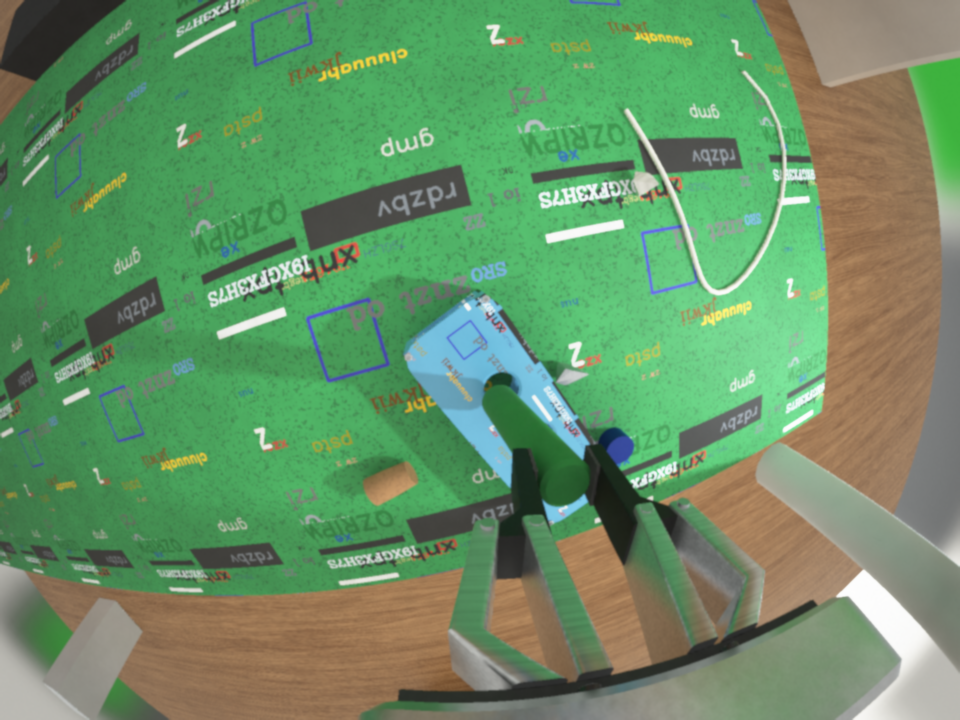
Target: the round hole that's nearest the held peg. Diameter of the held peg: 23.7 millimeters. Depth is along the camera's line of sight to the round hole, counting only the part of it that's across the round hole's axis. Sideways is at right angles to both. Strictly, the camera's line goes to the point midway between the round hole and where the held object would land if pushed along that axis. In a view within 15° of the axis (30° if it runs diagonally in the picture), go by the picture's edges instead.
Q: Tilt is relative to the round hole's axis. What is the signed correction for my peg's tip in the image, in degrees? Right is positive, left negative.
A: 5.4°
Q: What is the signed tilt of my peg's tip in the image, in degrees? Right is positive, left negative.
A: -5.4°
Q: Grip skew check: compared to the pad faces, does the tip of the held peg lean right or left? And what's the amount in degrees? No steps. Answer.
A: Left, 9.7°
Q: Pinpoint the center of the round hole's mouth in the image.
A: [501, 389]
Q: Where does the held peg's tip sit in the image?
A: [498, 400]
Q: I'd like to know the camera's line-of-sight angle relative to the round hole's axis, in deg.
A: 21.9°
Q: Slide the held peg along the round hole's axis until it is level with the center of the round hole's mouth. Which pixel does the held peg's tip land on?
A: [496, 395]
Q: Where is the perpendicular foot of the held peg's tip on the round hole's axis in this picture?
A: [504, 394]
